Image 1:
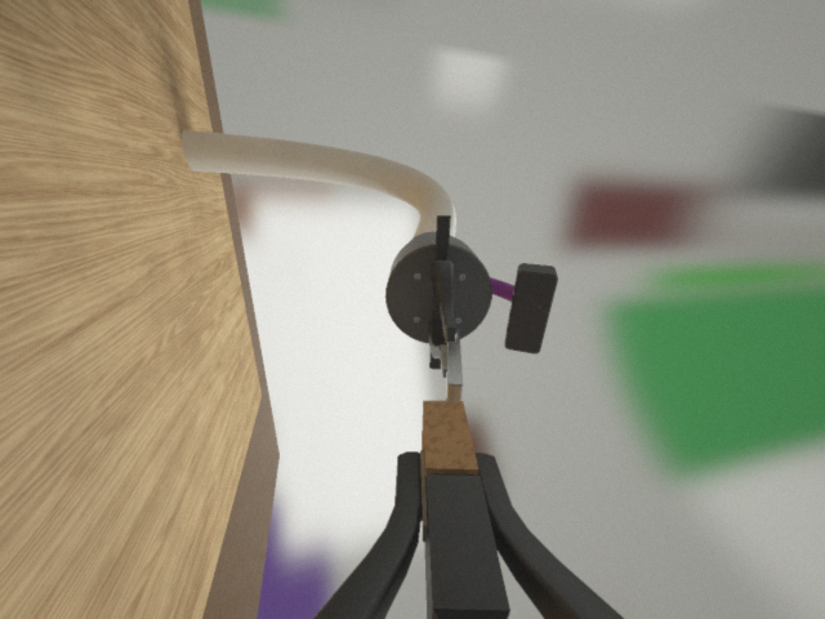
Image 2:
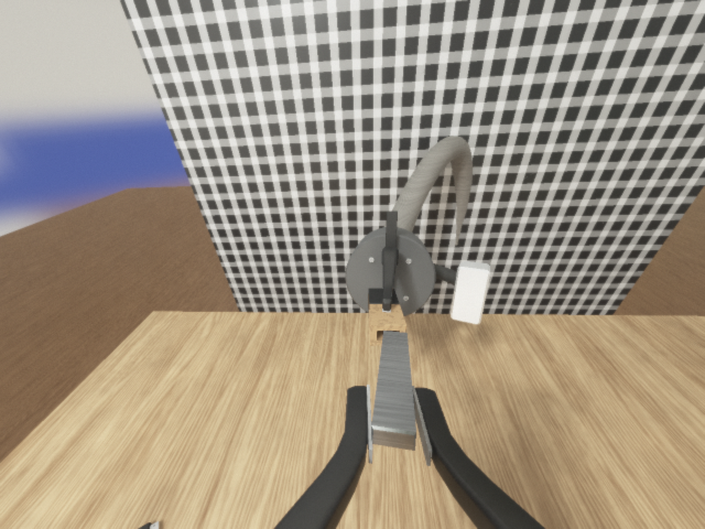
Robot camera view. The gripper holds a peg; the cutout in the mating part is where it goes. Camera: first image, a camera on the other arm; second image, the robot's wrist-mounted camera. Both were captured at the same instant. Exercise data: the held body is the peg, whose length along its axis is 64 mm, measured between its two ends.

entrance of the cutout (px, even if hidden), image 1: (441, 421)
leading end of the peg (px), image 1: (454, 398)
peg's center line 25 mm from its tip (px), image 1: (453, 368)
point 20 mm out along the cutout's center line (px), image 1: (437, 385)
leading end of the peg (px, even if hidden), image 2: (395, 336)
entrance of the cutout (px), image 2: (388, 335)
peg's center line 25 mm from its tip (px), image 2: (394, 362)
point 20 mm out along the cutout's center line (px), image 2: (392, 358)
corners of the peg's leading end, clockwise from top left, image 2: (384, 331), (405, 333), (405, 341), (384, 339)
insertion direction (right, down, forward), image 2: [0.05, -0.31, 0.95]
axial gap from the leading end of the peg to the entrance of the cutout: 9.4 mm
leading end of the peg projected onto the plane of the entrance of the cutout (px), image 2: (392, 327)
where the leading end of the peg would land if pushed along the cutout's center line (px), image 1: (457, 417)
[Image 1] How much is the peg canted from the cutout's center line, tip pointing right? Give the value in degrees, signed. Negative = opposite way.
-6
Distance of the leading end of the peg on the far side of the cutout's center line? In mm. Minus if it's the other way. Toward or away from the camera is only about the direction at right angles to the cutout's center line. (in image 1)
-1.2
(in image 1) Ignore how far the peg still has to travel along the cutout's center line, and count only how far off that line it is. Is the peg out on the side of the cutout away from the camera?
No
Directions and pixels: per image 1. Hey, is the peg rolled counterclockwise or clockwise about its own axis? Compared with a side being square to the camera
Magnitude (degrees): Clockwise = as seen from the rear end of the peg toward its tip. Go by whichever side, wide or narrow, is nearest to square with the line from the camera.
counterclockwise, 4 degrees
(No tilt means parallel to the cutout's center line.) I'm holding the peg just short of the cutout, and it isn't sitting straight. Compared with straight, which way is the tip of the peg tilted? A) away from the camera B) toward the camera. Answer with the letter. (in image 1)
B
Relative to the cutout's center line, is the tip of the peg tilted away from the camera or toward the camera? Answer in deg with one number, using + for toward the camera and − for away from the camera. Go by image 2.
-9
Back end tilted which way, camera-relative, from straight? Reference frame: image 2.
Toward the camera.
